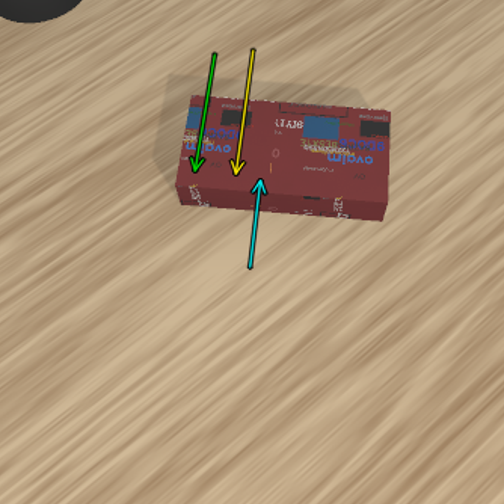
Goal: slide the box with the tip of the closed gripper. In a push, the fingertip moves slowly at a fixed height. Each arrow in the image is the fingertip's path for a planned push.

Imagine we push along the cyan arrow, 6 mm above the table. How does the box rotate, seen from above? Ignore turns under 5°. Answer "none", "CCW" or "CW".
CW
